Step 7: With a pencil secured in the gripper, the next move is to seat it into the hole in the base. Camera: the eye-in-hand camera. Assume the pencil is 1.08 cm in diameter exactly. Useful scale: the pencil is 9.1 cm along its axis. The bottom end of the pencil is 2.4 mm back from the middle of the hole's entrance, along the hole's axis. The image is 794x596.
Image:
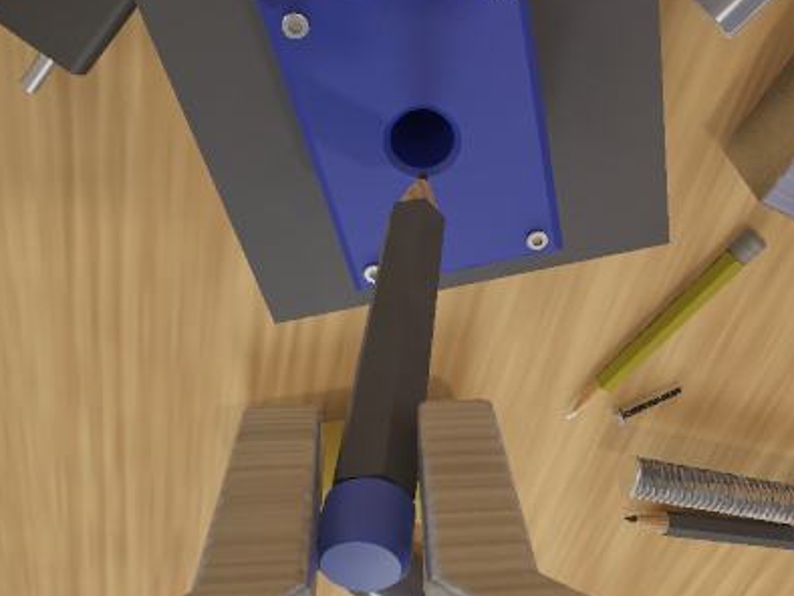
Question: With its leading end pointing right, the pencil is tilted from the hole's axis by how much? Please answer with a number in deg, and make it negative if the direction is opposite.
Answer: 6.9

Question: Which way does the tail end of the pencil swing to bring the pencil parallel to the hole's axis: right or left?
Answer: Right

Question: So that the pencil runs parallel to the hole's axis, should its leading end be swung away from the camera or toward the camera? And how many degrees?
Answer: 1.0° toward

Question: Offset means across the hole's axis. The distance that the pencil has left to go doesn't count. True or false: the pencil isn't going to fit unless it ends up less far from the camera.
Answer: True
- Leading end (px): (423, 175)
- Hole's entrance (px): (422, 142)
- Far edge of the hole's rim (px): (425, 171)
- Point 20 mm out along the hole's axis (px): (427, 194)
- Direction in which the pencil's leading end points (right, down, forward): [0.01, -0.61, 0.79]
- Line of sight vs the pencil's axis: 28.3°
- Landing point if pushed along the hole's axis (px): (422, 169)
